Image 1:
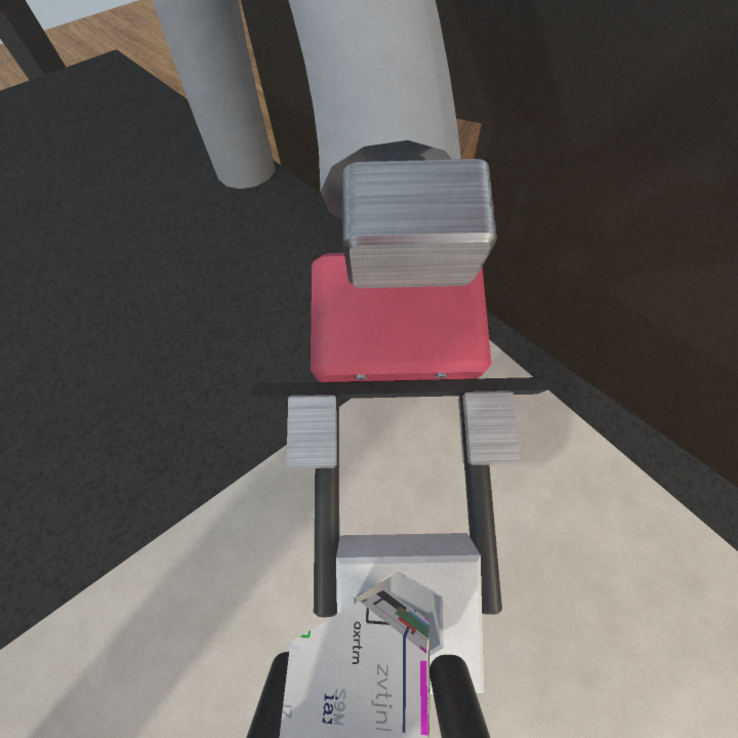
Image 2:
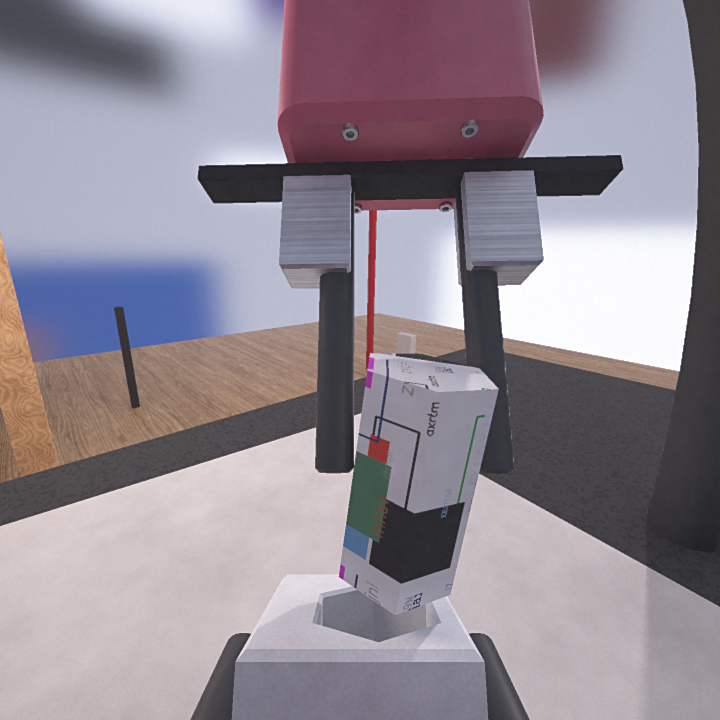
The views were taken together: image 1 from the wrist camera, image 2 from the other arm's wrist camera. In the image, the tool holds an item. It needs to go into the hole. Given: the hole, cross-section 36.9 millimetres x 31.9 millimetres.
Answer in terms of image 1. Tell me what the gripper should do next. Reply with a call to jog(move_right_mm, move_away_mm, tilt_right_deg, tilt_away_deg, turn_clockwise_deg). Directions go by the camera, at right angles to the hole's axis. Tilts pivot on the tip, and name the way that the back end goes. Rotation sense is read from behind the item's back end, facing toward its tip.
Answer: jog(5.6, -0.7, 6, 27, -2)

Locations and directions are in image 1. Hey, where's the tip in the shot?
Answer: (384, 647)

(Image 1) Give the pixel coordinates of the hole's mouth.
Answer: (398, 622)

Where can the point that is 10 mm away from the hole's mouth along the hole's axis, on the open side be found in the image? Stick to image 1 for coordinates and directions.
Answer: (400, 641)

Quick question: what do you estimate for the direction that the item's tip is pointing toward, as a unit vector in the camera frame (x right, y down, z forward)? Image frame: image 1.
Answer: [0.15, 0.46, 0.88]

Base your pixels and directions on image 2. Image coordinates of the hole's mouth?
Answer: (375, 606)

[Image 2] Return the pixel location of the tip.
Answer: (393, 560)

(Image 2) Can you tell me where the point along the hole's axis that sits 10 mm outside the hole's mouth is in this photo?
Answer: (375, 568)

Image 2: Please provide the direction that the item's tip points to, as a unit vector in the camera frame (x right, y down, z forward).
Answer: [-0.13, 0.96, 0.25]

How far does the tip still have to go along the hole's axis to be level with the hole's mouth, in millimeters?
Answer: 12 mm

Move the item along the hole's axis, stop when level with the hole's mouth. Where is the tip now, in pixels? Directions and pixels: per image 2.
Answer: (394, 605)

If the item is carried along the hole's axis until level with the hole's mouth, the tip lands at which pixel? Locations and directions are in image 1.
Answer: (383, 625)

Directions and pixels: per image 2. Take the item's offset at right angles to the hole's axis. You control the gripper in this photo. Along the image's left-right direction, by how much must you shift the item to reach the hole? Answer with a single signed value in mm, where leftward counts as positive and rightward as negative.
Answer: +5 mm

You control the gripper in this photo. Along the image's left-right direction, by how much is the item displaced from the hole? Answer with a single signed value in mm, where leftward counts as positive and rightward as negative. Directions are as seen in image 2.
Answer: -5 mm
